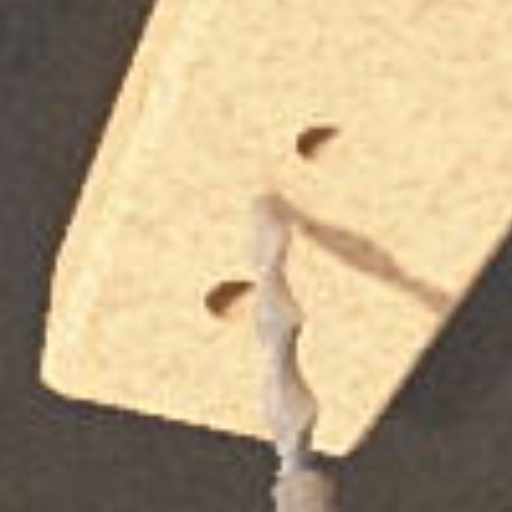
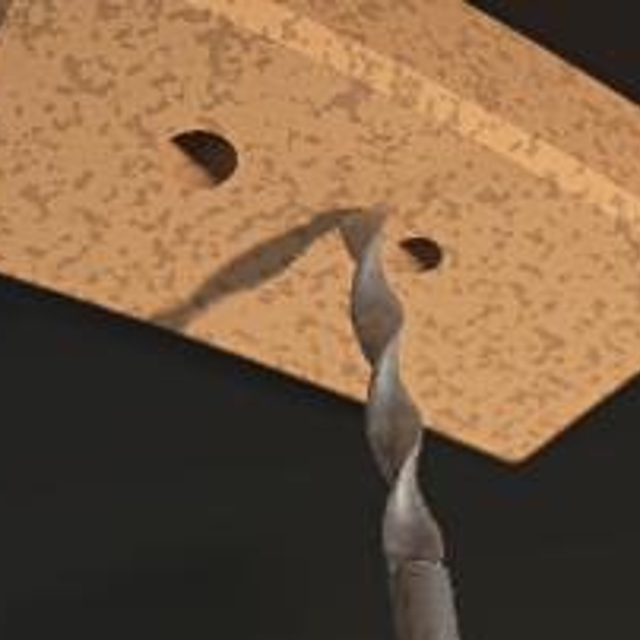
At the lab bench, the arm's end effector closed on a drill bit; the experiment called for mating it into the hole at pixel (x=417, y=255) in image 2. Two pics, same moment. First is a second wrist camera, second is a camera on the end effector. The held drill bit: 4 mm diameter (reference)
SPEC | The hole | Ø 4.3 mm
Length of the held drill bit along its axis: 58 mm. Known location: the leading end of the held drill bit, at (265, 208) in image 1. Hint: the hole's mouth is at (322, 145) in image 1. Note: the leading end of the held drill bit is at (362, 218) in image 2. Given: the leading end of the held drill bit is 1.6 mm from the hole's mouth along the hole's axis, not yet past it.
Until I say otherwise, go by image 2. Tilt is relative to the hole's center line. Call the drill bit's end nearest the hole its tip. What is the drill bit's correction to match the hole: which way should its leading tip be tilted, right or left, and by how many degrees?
Right, 5 degrees
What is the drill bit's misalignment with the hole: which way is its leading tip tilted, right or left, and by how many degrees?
Left, 5 degrees
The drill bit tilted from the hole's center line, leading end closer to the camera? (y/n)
Yes
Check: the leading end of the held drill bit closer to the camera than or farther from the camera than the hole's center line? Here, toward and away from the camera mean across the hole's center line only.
Closer
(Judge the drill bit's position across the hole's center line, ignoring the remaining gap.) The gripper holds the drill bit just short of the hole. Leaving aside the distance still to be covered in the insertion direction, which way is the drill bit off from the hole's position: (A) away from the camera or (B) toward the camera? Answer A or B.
B
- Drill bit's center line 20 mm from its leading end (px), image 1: (287, 369)
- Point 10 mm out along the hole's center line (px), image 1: (325, 229)
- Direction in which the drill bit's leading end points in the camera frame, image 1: [-0.13, -0.75, 0.65]
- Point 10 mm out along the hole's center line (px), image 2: (422, 342)
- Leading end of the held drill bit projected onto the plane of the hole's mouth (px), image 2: (362, 205)
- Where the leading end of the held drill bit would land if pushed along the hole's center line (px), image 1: (265, 195)
